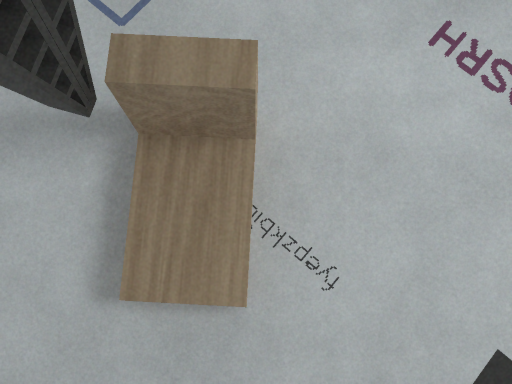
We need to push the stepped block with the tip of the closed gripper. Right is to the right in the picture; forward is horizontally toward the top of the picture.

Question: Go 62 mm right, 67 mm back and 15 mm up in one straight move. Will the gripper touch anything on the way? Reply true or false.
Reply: false
